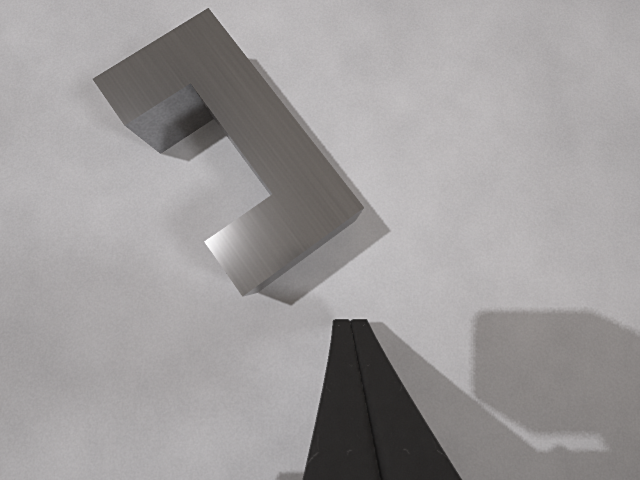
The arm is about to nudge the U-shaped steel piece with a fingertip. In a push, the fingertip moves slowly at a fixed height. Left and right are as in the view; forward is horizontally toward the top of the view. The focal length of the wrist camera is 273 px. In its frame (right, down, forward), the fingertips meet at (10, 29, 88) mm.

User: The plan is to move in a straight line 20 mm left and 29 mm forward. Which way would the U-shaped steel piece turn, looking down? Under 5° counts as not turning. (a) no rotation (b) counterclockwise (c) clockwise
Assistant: a

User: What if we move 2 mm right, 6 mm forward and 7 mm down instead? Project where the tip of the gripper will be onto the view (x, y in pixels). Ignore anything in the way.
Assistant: (353, 306)

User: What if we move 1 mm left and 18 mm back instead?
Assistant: (346, 385)

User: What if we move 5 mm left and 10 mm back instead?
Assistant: (333, 359)
